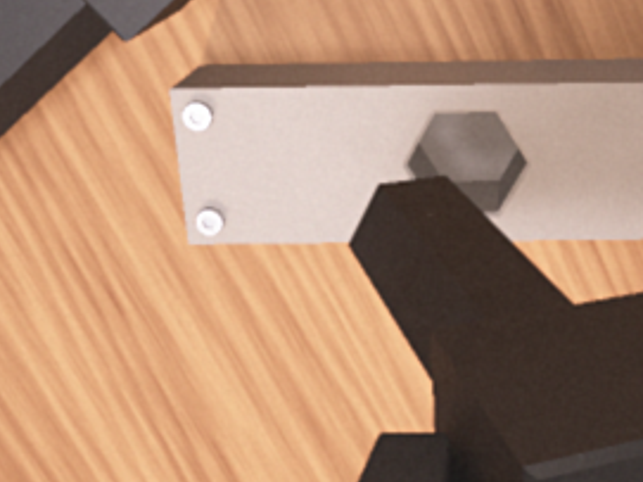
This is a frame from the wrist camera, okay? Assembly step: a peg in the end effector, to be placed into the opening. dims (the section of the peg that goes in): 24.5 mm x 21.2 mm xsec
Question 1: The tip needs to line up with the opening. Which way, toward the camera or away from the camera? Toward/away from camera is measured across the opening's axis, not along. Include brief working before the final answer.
Tip at (412, 232), opening at (466, 164)
Gap along the axis ≈ 32.8 mm
Pushed straight in, it lands at (425, 174)
Its miss has a component of 17.0 px away from the camera
Scale that way ≈ 4.54 px/mm
Offset = 17.0 / 4.54 = 3.7 mm
So: toward
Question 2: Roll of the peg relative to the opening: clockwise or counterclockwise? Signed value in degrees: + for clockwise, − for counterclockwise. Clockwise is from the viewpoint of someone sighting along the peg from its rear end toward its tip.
0
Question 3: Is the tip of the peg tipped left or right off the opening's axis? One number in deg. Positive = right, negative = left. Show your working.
Tip at (412, 232)
50 mm back along its center line: (513, 361)
If it were straight, that would be at (380, 369)
The difference has a component of 129.8 px right
At about 7.31 px/mm, that's 129.8 / 7.31 = 17.8 mm
Its rear end leans asin(17.8 / 50) = 21° that way, so its tip points left
So: -21
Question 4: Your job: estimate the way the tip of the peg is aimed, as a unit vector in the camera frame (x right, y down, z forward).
[-0.35, -0.32, 0.88]
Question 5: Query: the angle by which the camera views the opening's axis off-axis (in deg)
18 deg
